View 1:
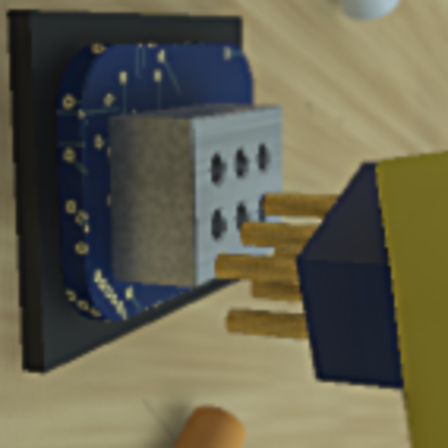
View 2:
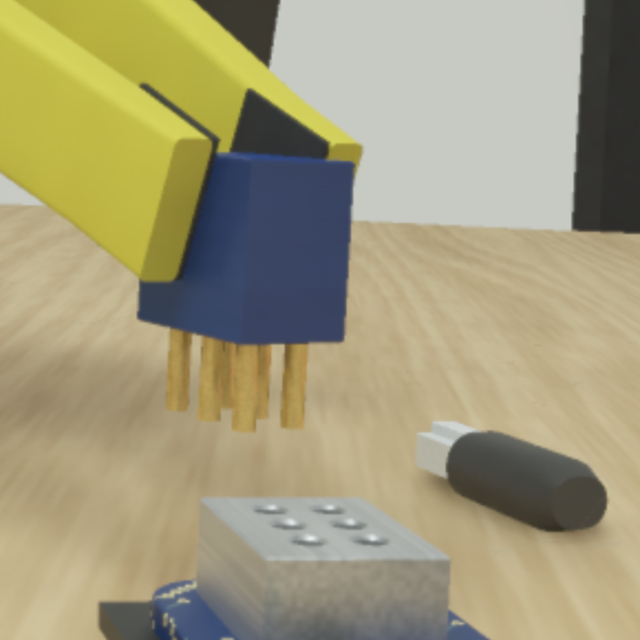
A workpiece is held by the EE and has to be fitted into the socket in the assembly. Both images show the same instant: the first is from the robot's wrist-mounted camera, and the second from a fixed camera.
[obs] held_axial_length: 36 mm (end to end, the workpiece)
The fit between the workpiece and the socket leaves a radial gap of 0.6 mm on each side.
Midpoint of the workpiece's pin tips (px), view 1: [250, 260]
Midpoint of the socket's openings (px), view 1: [242, 189]
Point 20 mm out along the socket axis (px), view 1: [373, 196]
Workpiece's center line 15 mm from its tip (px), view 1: [361, 267]
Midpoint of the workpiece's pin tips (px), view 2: [232, 418]
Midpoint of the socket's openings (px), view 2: [318, 524]
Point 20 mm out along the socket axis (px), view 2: [325, 369]
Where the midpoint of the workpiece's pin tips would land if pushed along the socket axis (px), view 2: [229, 489]
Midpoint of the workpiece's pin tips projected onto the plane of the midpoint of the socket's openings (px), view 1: [181, 255]
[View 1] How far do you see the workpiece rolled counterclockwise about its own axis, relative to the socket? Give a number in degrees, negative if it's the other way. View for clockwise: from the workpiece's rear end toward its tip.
20.0
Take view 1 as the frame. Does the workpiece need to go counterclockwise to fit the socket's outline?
No
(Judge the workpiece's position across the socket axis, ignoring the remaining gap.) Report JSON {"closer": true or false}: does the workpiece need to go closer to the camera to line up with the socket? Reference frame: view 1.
{"closer": false}
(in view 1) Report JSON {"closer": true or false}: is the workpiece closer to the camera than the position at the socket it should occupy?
{"closer": true}
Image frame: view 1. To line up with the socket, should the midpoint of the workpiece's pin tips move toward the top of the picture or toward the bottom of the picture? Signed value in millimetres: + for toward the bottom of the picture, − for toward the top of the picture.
-9.7
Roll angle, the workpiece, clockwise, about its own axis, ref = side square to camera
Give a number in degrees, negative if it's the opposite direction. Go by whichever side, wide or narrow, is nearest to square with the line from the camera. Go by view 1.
-32.2
